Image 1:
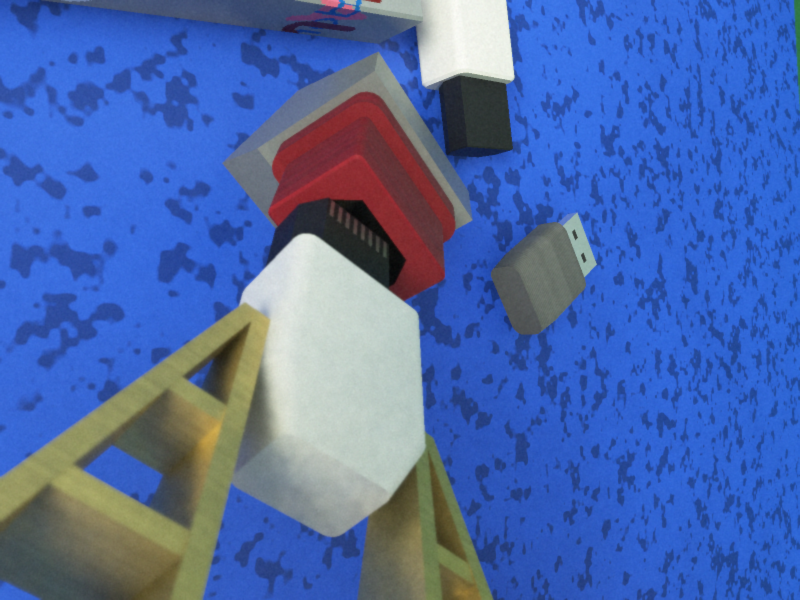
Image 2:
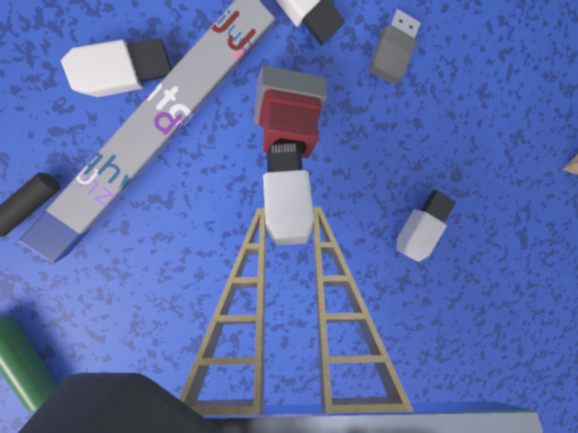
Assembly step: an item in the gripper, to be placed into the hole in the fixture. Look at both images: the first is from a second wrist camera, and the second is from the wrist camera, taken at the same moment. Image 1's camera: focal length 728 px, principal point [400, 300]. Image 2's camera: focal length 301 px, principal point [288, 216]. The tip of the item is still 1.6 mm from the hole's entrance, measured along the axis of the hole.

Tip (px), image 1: [339, 240]
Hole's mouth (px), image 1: [358, 246]
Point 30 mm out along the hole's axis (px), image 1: [336, 394]
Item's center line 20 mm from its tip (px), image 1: [328, 338]
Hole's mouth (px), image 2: [290, 145]
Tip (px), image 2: [283, 149]
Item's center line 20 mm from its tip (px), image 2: [287, 192]
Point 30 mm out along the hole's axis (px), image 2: [291, 211]
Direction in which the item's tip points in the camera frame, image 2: [-0.08, -0.91, 0.40]
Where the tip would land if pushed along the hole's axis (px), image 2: [283, 146]
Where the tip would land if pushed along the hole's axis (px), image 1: [340, 235]

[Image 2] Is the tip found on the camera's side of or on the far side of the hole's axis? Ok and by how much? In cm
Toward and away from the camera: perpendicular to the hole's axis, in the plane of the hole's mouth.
0.0 cm

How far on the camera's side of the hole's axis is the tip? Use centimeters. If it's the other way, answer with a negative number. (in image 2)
0.0

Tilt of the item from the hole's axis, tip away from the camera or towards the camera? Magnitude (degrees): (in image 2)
1.1 degrees towards

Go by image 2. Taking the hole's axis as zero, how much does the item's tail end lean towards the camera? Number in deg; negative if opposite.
-1.1

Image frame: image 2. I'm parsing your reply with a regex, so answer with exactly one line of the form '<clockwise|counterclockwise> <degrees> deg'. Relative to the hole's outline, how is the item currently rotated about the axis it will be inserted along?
counterclockwise 14.2 deg

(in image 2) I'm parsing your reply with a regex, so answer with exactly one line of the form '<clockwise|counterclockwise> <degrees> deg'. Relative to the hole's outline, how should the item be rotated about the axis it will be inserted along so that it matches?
clockwise 14.2 deg

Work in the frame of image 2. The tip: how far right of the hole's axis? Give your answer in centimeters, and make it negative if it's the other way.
-0.3

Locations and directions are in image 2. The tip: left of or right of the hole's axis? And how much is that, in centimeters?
0.3 cm left

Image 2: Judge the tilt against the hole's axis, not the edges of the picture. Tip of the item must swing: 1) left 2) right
2

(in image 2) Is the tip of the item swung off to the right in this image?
No.
